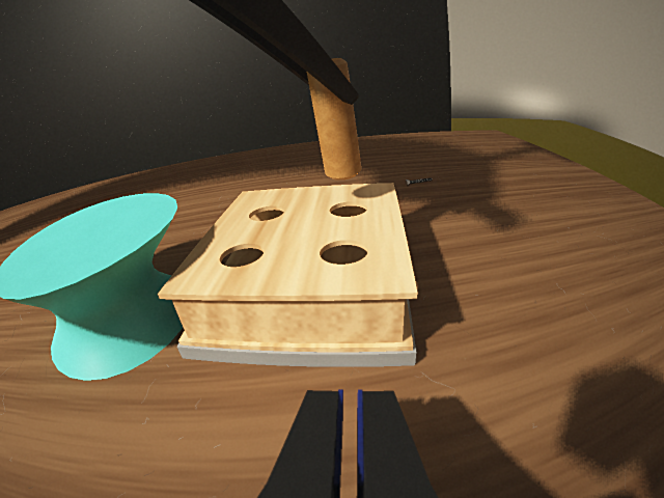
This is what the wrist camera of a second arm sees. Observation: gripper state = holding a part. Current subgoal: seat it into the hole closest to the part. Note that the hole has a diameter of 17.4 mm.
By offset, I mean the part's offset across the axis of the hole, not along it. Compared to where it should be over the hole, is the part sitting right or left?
left

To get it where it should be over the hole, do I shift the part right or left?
right

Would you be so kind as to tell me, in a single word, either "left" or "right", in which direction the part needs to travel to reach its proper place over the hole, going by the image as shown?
right

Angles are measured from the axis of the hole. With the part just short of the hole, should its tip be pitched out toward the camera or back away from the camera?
Out toward the camera

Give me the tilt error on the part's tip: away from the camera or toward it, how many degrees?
Away from the camera, 7°

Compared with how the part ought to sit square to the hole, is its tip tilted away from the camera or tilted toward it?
Away from the camera

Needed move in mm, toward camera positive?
9.0 mm

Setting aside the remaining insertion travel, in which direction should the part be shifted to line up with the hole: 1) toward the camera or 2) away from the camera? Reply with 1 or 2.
1

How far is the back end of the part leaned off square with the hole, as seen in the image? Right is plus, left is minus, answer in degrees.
-4°
